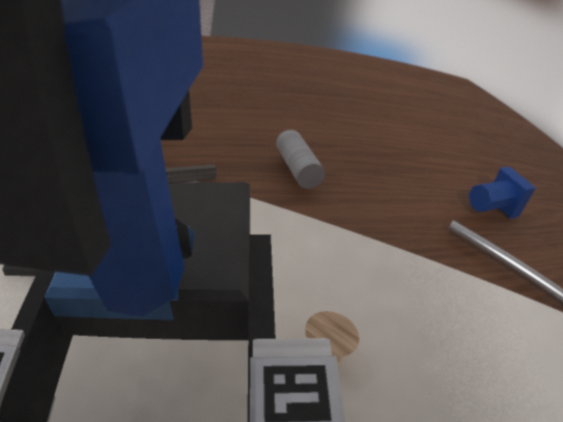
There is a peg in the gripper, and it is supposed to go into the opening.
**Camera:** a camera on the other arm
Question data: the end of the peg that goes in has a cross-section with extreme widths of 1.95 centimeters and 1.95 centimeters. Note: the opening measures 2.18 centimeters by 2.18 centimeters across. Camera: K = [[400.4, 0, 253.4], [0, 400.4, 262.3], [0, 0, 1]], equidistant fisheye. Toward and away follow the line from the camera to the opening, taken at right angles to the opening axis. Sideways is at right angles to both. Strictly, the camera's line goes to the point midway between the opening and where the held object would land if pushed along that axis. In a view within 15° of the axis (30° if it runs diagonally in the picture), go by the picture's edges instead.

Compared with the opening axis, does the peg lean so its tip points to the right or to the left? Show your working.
Tip at (138, 277)
50 mm back along its center line: (73, 62)
If it were straight, that would be at (86, 48)
The difference has a component of 12.4 px to the left
At about 6.75 px/mm, that's 12.4 / 6.75 = 1.8 mm
Its tail end leans asin(1.8 / 50) = 2° that way, so its tip points to the right
So: Right
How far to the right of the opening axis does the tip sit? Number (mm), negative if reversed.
-5.2
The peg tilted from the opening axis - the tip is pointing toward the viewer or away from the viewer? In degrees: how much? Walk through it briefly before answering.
If it were straight, the peg would be seen about 46° from end-on
It's seen about 39° from end-on
Its tail end leans 46 - 39 = 7° toward the viewer, so its tip points away from the viewer
So: 7° away
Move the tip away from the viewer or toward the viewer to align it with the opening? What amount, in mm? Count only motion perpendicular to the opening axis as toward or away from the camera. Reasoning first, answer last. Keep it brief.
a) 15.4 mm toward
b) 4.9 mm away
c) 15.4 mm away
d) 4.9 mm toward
Tip at (138, 277), opening at (152, 244)
Gap along the axis ≈ 4.4 mm
Pushed straight in, it lands at (142, 291)
Its miss has a component of 43.0 px toward the viewer
Scale that way ≈ 2.79 px/mm
Offset = 43.0 / 2.79 = 15.4 mm
So: c
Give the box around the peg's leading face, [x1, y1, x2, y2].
[97, 245, 181, 315]
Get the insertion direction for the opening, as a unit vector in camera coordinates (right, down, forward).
[0.00, 0.72, 0.70]
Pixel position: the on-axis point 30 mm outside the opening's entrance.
(131, 139)
